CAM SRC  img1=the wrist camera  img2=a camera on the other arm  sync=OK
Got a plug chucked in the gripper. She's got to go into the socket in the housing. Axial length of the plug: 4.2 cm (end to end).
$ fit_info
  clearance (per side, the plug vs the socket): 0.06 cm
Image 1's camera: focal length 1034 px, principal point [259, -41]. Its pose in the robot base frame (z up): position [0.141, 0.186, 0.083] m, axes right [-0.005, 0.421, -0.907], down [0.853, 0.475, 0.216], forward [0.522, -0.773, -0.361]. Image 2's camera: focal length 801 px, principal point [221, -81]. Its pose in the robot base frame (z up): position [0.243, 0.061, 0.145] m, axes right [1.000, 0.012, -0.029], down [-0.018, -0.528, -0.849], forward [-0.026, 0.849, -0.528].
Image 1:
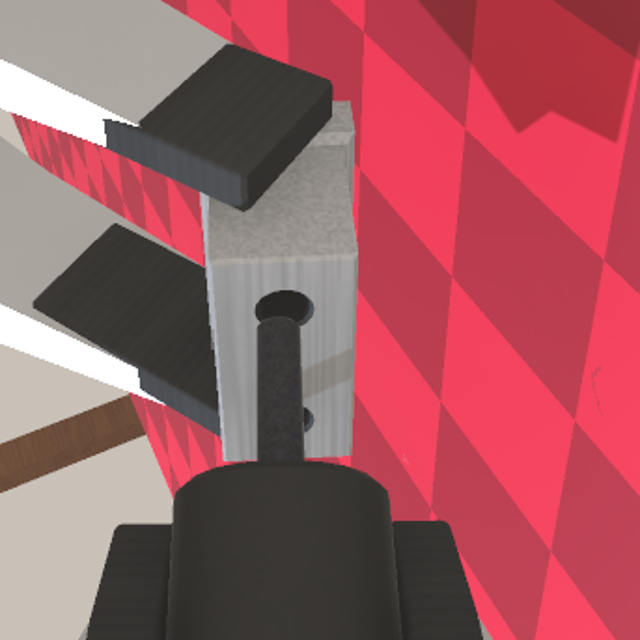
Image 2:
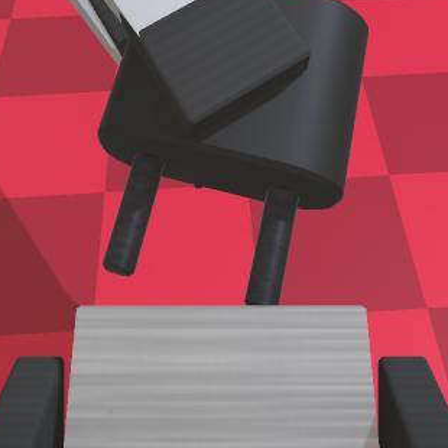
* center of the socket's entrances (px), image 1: [285, 368]
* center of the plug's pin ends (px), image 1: [279, 364]
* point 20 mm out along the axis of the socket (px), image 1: [297, 550]
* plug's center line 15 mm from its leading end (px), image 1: [281, 518]
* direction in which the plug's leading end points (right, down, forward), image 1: [0.00, -0.71, 0.70]
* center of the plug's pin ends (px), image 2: [187, 291]
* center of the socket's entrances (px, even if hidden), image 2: [221, 316]
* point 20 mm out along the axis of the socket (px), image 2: [221, 160]
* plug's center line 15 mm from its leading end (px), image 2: [215, 176]
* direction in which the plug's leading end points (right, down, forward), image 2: [-0.24, 0.81, -0.53]
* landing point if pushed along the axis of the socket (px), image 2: [187, 315]
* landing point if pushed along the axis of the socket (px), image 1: [277, 342]

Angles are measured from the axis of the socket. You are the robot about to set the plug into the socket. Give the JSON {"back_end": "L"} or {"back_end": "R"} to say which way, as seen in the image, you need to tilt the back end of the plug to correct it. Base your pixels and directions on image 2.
{"back_end": "L"}

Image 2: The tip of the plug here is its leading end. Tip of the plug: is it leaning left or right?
Left.

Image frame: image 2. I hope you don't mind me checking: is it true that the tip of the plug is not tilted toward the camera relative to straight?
Yes

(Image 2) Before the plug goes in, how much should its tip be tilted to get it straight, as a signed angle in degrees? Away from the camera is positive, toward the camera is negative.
-2.2°

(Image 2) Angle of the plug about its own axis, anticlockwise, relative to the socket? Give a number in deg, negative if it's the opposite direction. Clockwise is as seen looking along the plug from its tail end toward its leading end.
-0.1

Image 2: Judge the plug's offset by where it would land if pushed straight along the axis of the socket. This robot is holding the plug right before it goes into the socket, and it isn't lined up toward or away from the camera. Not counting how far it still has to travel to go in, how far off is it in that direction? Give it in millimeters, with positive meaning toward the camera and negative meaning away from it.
+0.7 mm

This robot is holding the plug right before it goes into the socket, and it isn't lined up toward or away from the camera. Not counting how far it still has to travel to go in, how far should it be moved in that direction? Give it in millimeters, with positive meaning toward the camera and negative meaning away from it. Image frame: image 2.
-0.7 mm

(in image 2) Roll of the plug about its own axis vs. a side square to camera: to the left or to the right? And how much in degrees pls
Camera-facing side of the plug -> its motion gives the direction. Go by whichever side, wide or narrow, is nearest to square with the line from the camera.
4.4° left

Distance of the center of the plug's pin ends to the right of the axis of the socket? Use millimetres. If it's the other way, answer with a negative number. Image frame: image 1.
-0.7

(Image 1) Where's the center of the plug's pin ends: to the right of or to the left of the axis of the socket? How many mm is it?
0.7 mm left

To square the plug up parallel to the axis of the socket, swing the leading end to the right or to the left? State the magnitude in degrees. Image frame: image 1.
2.2° left

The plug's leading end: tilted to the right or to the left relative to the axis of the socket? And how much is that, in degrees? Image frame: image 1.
2.2° right
